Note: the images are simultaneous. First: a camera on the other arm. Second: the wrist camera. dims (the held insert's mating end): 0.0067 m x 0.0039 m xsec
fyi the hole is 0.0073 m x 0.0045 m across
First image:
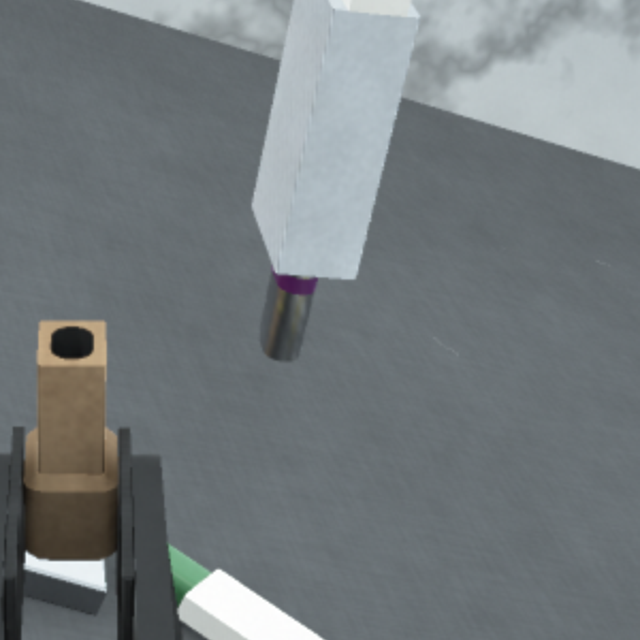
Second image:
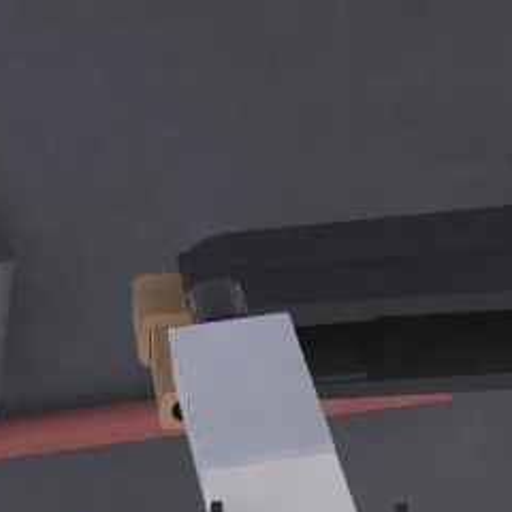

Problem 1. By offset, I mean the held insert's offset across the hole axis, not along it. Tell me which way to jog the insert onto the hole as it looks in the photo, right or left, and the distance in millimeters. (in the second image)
Left, 5.1 millimeters
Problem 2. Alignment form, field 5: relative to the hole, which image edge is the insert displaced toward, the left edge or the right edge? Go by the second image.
Right edge
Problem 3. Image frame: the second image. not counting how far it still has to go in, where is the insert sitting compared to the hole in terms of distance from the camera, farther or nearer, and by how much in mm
nearer, 20.6 mm
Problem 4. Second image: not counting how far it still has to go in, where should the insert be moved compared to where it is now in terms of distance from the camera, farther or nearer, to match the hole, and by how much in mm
farther, 20.6 mm
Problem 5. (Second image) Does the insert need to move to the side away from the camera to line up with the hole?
Yes
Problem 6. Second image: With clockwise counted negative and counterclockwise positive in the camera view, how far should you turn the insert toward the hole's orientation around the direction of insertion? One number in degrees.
-5°
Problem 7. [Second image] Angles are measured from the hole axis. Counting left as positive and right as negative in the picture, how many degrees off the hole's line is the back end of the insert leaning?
-3°
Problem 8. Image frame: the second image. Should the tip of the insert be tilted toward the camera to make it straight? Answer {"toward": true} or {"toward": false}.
{"toward": true}
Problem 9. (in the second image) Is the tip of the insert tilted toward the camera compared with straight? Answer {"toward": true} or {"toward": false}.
{"toward": false}
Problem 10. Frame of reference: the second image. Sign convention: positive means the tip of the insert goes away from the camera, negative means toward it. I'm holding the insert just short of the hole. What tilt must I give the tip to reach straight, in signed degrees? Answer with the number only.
-7
